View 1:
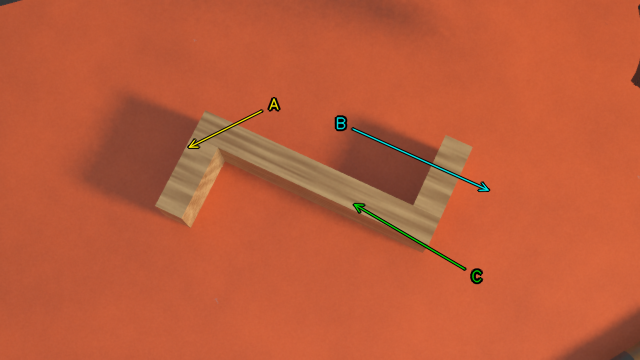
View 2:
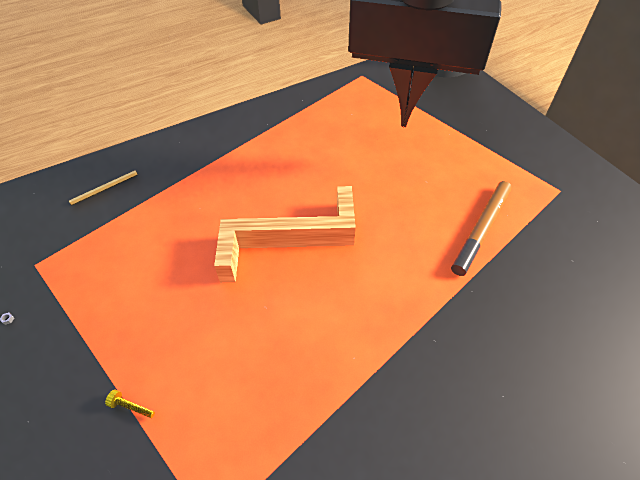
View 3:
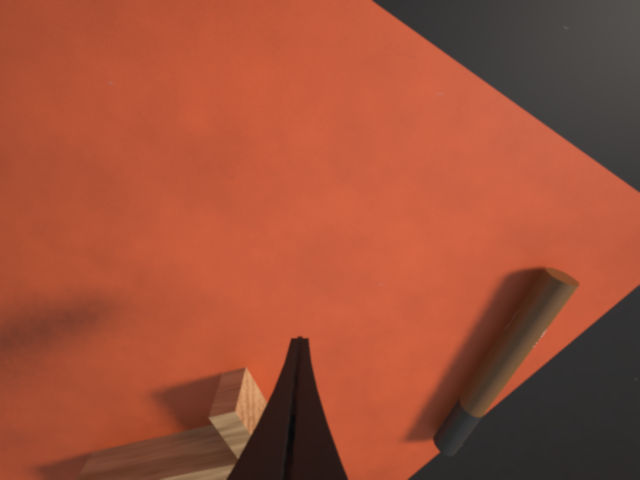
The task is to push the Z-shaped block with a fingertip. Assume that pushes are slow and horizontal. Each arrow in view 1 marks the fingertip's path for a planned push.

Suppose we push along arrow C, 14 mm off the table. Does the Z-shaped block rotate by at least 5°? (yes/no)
no
